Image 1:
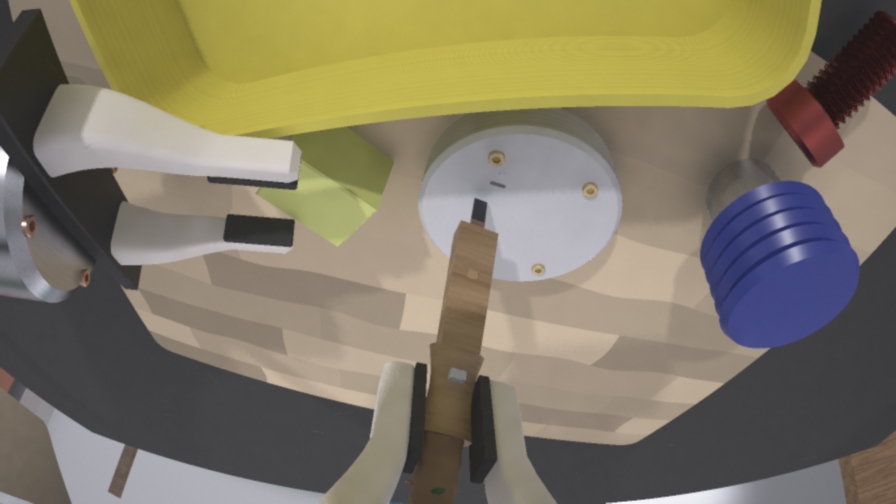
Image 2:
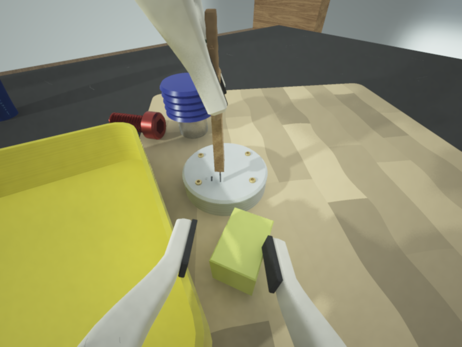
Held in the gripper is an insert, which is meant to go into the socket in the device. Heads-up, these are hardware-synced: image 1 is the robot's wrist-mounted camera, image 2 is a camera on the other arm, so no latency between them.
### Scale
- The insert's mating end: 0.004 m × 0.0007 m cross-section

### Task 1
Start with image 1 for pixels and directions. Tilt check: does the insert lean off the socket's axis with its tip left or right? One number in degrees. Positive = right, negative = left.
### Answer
2
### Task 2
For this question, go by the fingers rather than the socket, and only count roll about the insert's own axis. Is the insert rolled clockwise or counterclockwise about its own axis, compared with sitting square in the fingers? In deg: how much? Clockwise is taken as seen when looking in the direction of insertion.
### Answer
clockwise, 3 degrees
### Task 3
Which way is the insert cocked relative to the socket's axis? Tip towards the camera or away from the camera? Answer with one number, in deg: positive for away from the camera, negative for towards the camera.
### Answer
1
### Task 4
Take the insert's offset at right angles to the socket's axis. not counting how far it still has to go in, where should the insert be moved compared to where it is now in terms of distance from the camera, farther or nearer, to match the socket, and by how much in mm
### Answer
nearer, 5.0 mm
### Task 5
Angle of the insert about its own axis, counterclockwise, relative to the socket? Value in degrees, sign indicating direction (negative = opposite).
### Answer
-3
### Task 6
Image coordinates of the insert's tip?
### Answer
(480, 200)
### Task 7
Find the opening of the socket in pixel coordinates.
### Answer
(497, 184)
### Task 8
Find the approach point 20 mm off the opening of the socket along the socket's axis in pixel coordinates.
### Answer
(494, 237)
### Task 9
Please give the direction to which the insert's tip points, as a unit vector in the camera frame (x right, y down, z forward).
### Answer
[0.15, -0.72, 0.68]
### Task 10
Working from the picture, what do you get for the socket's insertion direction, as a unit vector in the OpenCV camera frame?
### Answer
[0.12, -0.73, 0.67]
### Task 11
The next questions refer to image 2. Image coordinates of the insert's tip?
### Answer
(220, 180)
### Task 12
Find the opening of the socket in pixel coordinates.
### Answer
(211, 178)
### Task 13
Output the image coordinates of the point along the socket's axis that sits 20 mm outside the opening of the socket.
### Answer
(209, 155)
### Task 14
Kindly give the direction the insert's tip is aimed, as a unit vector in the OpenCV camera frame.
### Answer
[0.00, 0.67, 0.74]
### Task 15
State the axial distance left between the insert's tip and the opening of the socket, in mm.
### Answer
1.4 mm
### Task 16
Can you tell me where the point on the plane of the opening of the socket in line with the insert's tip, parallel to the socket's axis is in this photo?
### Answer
(220, 181)
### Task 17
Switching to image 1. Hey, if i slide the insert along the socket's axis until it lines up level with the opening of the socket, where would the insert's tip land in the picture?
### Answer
(481, 197)
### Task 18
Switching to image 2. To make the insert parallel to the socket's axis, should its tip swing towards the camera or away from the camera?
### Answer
towards
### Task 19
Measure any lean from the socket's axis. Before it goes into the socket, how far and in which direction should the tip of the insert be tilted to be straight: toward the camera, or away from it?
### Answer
2° toward the camera
